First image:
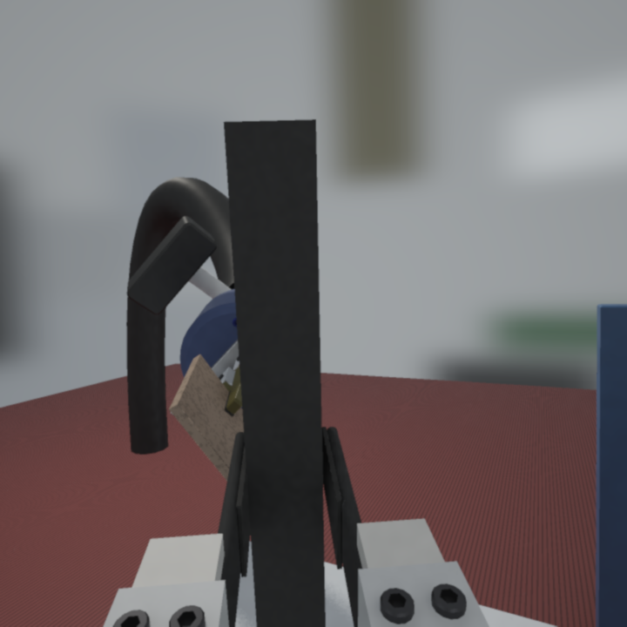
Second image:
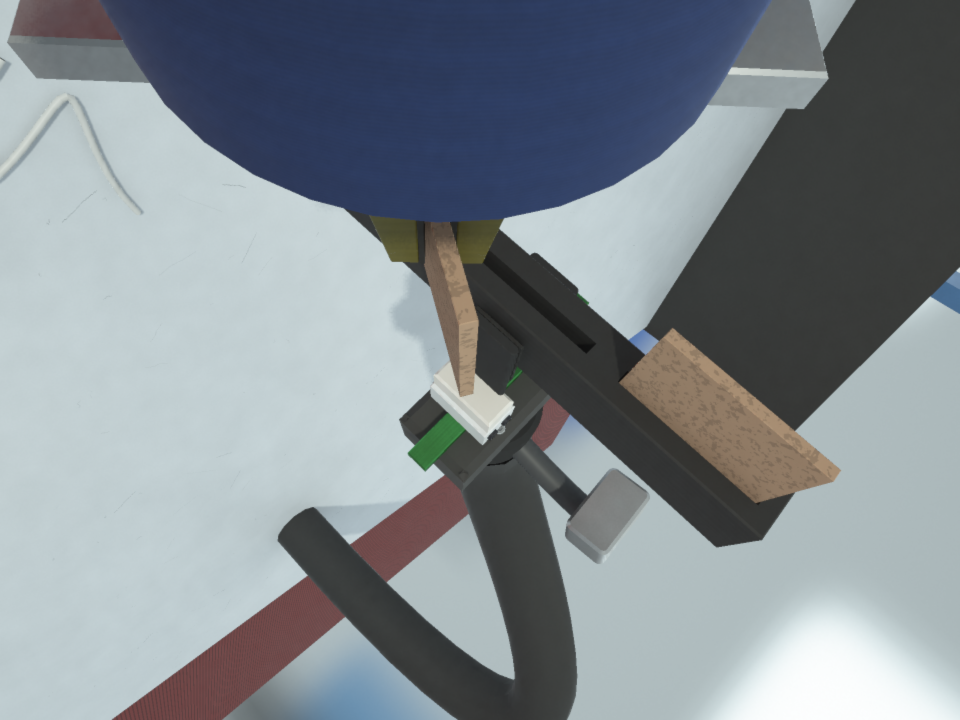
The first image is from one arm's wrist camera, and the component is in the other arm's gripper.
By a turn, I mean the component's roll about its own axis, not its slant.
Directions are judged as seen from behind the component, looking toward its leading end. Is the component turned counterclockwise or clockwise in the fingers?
Counterclockwise
